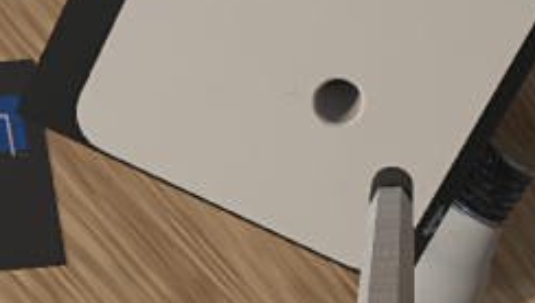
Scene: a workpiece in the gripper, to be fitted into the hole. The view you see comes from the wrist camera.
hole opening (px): (338, 102)
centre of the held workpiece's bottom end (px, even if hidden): (392, 185)
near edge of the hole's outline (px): (335, 80)
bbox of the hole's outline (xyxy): [315, 79, 362, 124]
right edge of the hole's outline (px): (361, 99)
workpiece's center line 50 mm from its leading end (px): (387, 272)
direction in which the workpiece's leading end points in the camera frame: [0.05, -0.21, 0.98]
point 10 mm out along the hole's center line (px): (339, 115)
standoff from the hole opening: 23.9 mm
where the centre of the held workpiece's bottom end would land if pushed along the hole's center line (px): (385, 149)
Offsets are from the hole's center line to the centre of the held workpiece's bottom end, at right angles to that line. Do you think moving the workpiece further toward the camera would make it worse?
No
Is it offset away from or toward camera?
Away
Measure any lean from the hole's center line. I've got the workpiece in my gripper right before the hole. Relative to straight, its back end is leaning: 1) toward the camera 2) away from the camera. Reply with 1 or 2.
1
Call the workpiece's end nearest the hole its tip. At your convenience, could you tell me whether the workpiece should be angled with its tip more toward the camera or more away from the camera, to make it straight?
Toward
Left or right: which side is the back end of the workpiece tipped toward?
Left
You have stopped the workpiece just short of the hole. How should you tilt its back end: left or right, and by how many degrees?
Right, 4.3°
